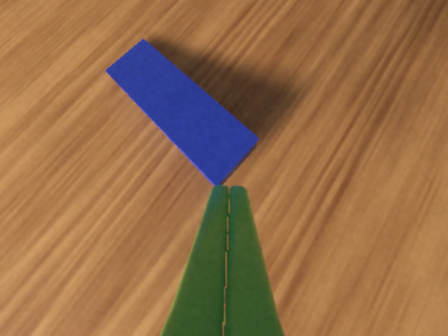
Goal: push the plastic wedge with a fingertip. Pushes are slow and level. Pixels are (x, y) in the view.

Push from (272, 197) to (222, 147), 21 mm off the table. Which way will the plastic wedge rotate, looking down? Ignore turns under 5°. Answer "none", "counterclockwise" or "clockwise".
none
